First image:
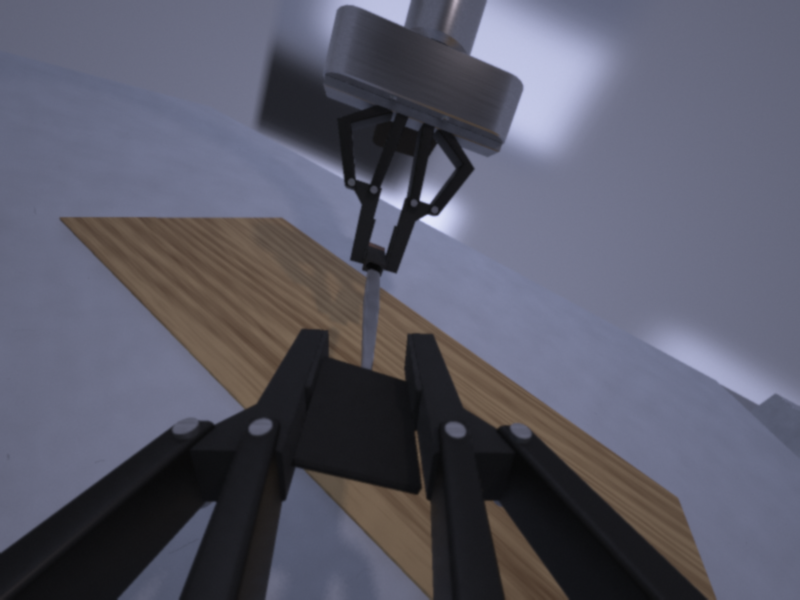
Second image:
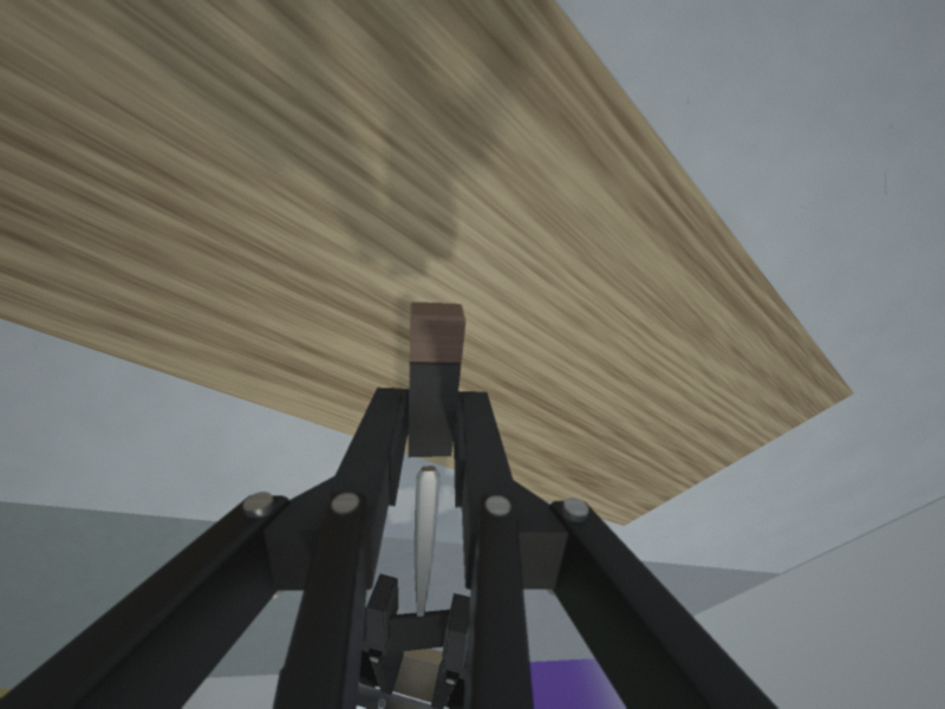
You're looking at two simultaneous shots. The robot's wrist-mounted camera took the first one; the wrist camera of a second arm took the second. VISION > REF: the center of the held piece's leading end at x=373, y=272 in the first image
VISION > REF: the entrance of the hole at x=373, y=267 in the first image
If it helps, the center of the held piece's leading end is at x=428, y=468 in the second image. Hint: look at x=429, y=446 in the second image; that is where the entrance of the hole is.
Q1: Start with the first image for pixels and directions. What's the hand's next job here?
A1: It's lined up and straight, so guide it straight in.
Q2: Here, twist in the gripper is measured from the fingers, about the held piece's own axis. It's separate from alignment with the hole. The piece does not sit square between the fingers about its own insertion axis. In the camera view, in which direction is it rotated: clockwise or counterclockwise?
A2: Clockwise
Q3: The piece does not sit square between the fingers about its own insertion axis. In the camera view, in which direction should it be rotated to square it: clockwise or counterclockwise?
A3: Counterclockwise
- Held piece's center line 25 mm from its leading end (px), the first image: x=372, y=285
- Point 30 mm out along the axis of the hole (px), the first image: x=372, y=282
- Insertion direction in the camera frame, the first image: [-0.05, -0.39, 0.92]
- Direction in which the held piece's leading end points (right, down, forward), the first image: [-0.06, -0.39, 0.92]
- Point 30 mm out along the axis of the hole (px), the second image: x=426, y=502
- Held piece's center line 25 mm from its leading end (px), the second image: x=426, y=512
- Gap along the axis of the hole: 10.7 mm
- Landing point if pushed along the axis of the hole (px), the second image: x=429, y=446
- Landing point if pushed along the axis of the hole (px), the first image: x=373, y=267
